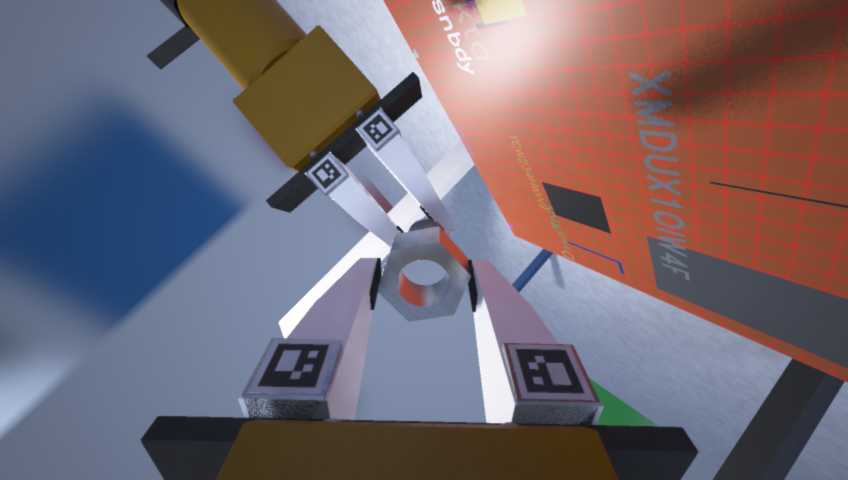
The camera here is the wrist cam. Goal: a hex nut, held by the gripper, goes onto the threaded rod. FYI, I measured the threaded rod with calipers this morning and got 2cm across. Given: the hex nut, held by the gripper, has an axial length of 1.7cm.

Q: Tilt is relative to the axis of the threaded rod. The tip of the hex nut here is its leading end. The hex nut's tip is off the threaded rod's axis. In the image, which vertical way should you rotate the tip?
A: Down
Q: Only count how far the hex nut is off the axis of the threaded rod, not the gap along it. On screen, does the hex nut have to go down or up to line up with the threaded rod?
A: Up
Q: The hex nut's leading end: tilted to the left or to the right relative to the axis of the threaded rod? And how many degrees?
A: Right, 2°
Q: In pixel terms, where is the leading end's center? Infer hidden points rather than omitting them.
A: (424, 264)
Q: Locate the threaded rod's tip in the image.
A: (426, 237)
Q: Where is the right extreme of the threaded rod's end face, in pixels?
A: (444, 237)
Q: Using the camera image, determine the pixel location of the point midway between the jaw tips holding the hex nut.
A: (424, 266)
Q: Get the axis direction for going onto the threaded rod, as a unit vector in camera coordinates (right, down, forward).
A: [0.00, -0.02, 1.00]
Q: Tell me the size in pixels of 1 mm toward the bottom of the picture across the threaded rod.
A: 2.0
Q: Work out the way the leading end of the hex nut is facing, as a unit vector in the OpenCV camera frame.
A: [0.03, -0.37, 0.93]
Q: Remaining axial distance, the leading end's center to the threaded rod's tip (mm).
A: Unclear when looking along the axis: probably 18 to 37 mm. A side view would help.
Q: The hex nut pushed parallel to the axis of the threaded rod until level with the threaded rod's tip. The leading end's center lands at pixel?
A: (424, 259)
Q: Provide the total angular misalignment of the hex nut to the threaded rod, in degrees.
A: 21°
